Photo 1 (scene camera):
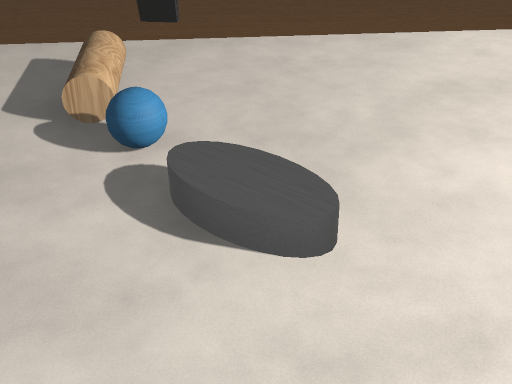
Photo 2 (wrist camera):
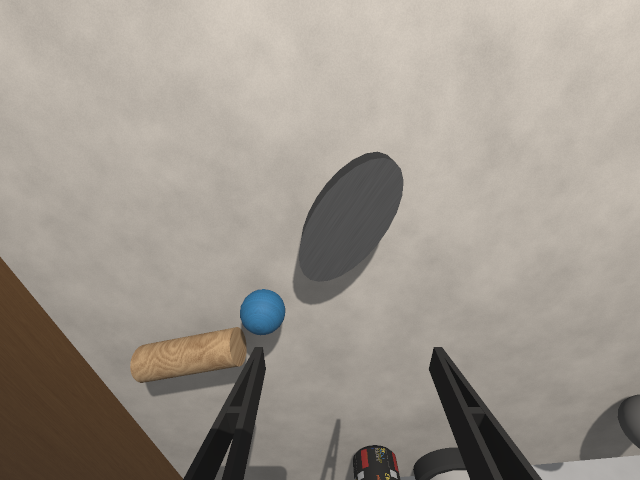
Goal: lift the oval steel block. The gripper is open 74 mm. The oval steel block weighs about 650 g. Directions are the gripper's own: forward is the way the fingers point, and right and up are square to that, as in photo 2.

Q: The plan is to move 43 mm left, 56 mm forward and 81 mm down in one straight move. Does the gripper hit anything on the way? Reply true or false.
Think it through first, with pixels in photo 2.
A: Path of the gripper's tip: (347, 358) to (281, 373)
Height above the table: 106 mm to 50 mm
Nothing is in the way.
Answer: false

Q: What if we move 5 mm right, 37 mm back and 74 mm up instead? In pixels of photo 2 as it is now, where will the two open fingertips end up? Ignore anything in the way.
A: (221, 256) and (575, 253)

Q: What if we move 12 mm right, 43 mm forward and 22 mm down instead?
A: (300, 325) and (421, 325)
